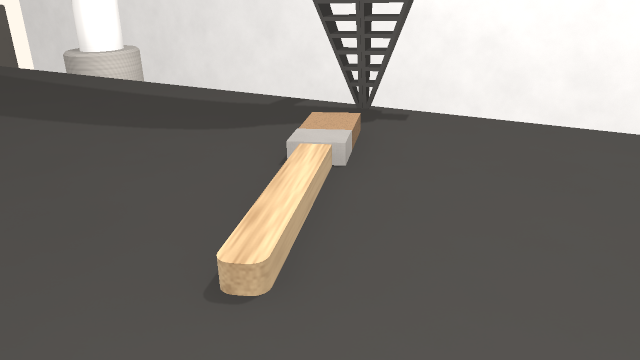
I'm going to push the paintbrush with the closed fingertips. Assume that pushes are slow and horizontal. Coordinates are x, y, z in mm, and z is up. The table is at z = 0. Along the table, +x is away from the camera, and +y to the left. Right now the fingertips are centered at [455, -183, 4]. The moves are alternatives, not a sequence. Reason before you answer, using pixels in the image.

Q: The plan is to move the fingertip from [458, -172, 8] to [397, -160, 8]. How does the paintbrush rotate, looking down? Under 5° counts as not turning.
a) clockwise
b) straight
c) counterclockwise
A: Center of mass: [310, 162]
Path: [348, 101] to [335, 122]
Looking along the push, its line passes 2 mm left of the center of mass.
That leaves almost no lever to turn it.
Answer: b

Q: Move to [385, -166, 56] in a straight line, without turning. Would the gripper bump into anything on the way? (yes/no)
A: Path of the gripper's tip: [363, 107] to [345, 50]
Height above the table: 4 mm to 56 mm
Nothing is in the way.
Answer: no

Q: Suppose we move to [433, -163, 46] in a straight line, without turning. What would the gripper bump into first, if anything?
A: Path of the gripper's tip: [363, 107] to [337, 55]
Height above the table: 4 mm to 46 mm
Nothing is in the way.
Answer: Nothing

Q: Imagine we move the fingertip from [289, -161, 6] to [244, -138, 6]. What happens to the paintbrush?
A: Center of mass: [310, 162]
Path: [344, 187] to [287, 233]
Looking along the push, its line passes 32 mm left of the center of mass.
The fingertip meets that side 73° from head-on, so it slides along it, and the force ends up near the center of mass.
Answer: It slides along with almost no turn.

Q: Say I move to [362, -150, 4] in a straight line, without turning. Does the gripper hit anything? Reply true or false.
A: Path of the gripper's tip: [363, 107] to [319, 145]
Height above the table: 4 mm to 4 mm
After 44 mm, a finger hits the paintbrush at [354, 113].
Answer: true

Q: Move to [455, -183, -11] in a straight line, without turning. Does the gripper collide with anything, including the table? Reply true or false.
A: Path of the gripper's tip: [363, 107] to [363, 126]
Height above the table: 4 mm to -11 mm
After 6 mm, a finger hits the table at [362, 114].
Answer: true

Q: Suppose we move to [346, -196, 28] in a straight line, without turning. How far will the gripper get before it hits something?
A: Path of the gripper's tip: [363, 107] to [403, 111]
Height above the table: 4 mm to 28 mm
Nothing is in the way.
Answer: All the way
